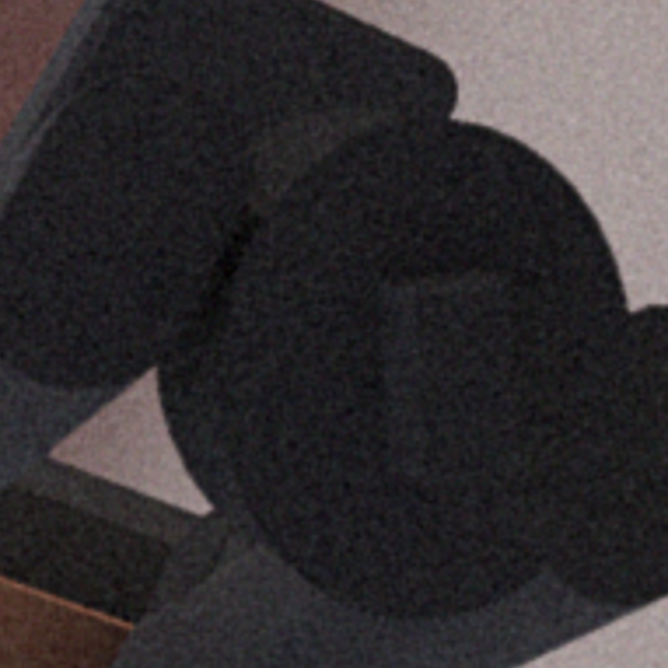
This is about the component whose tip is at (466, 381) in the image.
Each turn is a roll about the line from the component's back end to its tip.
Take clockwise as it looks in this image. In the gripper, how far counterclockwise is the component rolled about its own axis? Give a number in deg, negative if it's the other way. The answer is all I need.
31.6
